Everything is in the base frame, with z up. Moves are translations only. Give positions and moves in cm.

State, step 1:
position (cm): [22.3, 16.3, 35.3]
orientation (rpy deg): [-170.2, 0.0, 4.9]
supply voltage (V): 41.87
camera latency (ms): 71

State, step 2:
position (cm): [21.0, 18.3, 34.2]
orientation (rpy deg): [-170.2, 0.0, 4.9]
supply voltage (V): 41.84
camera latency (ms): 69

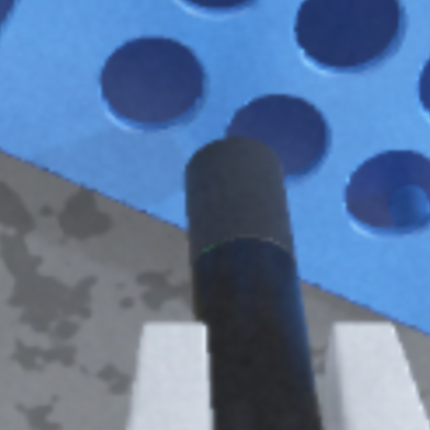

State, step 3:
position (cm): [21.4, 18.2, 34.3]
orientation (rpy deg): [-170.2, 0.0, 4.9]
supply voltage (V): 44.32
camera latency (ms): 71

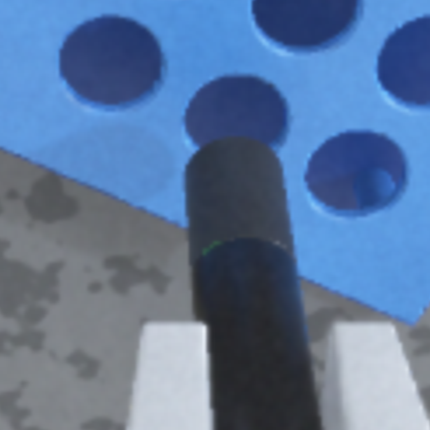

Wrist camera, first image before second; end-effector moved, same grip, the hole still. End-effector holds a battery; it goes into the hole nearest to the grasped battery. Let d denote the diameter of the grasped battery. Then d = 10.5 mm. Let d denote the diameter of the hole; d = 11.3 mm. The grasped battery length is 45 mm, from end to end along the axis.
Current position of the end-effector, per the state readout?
[21.4, 18.2, 34.3]

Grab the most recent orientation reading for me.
[-170.2, 0.0, 4.9]

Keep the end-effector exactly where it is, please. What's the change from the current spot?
[0.0, 0.0, 0.0]

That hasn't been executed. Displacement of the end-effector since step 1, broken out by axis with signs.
[-0.9, 1.9, -1.0]
